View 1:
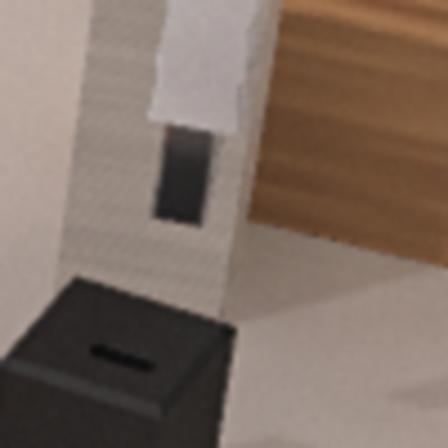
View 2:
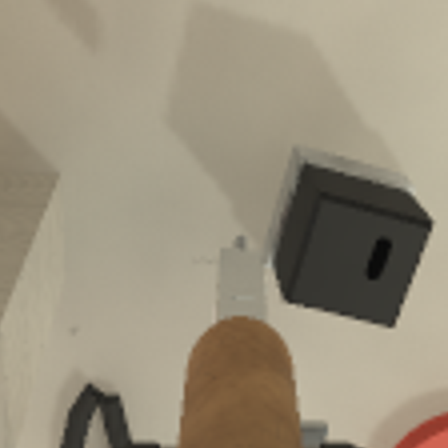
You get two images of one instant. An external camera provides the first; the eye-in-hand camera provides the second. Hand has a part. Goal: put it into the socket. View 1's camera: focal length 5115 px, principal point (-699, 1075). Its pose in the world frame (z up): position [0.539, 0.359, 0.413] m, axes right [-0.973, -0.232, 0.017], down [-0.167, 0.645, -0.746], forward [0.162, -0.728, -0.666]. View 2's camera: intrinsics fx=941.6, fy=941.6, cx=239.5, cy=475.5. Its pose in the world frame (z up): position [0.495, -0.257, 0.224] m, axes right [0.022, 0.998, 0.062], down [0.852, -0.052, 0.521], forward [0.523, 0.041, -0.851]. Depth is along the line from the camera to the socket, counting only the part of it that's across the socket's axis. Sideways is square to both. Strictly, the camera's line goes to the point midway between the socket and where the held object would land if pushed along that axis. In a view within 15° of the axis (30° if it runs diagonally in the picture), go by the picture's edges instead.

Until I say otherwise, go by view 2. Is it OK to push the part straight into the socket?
No. Tilt the part's back end 3° to the right and 2° further from the camera, pivoting on its tip. Turn it 13° clockwise, as seen from its back end. Move the part 25 mm to the right and 14 mm further from the camera. Then push it straight in.

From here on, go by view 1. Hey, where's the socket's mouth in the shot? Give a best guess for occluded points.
(122, 357)

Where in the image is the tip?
(177, 219)

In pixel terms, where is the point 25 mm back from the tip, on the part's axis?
(206, 52)

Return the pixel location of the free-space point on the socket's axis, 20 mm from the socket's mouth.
(141, 227)

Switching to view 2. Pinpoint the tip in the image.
(239, 253)

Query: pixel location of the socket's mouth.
(378, 258)

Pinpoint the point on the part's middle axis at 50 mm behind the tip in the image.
(239, 354)

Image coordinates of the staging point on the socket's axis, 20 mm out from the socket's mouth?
(398, 293)

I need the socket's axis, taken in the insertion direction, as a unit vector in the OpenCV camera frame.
[-0.06, -0.52, 0.85]

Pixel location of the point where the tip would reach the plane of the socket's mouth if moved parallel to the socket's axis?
(238, 247)

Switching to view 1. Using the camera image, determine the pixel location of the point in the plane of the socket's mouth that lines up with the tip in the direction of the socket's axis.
(173, 246)

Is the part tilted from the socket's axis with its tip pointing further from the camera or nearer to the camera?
nearer
